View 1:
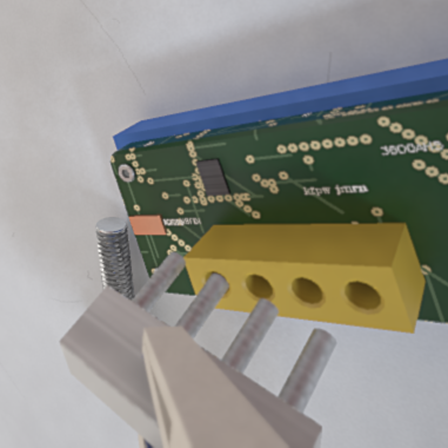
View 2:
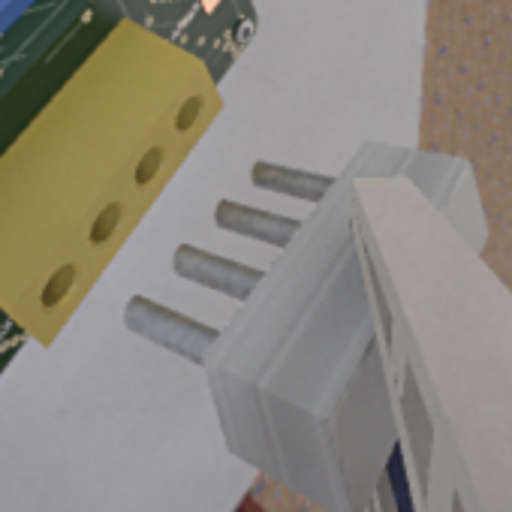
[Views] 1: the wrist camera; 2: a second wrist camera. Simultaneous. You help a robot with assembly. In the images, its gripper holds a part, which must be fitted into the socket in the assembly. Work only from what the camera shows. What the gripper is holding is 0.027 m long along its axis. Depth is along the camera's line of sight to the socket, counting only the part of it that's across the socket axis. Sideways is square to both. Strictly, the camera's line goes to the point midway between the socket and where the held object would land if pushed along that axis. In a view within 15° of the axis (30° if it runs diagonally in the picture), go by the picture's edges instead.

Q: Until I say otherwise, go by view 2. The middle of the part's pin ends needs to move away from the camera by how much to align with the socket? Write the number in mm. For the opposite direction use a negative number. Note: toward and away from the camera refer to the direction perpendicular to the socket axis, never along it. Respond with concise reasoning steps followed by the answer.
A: View 2: leading end at (203, 235), socket at (130, 195)
View 1: leading end at (243, 293), socket at (281, 289)
Let g be the gap along the axis, d the offset away from view 2's camera, and s the offset downward in view 2
s ≈ -1.5 mm
In view 2 it looks 9.5 mm out along the axis: 0.84 g + 0.54 d + 0.01 s = 9.5
In view 1 it looks 3.9 mm out along the axis: 0.62 g - 0.53 d - 0.59 s = 3.9
Solving: g = 8.6 mm, d = 4.3 mm
Answer: -4.3
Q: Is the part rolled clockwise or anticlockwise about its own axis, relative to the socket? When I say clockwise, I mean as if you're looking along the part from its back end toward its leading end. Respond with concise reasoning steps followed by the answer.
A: Across its leading end, its midline runs from (125, 322) to (264, 167)
Matched to the socket, that would run from (147, 360) to (248, 133)
So it's rolled about 24° clockwise
Answer: clockwise
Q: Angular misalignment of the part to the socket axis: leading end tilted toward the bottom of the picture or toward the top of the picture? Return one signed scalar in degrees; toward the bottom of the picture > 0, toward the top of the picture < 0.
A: +14
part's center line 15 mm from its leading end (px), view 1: (195, 365)
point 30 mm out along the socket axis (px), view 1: (209, 410)
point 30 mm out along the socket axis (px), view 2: (351, 373)
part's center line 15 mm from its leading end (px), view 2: (314, 273)
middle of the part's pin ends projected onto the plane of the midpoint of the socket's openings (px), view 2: (152, 196)
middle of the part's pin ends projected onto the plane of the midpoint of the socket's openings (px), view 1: (261, 267)
